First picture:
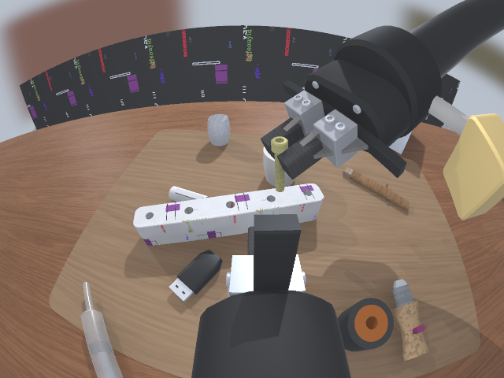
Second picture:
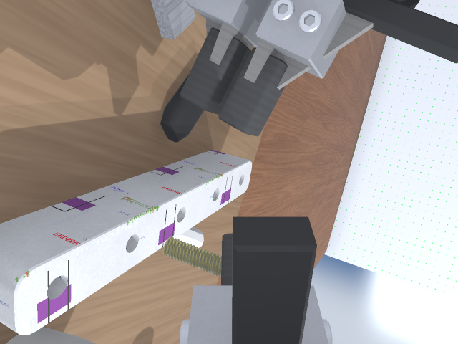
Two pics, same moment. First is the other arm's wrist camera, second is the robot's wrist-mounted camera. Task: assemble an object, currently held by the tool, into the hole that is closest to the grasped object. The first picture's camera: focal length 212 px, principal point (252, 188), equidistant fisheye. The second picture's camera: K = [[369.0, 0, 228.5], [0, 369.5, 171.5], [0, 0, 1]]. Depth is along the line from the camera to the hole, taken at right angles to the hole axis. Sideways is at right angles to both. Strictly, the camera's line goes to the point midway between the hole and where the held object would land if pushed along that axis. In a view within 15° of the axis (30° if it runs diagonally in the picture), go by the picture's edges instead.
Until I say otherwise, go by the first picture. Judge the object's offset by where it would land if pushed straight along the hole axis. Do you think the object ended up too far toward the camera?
Yes
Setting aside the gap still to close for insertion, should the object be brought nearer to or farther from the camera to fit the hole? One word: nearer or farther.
farther
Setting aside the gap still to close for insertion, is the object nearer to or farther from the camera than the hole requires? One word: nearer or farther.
nearer
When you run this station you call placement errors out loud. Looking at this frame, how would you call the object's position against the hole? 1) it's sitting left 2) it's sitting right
2
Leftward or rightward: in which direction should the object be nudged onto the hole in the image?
Leftward
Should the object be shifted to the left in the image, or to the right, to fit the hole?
It should be shifted to the left.
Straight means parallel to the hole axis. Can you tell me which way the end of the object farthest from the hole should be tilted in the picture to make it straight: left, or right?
Right
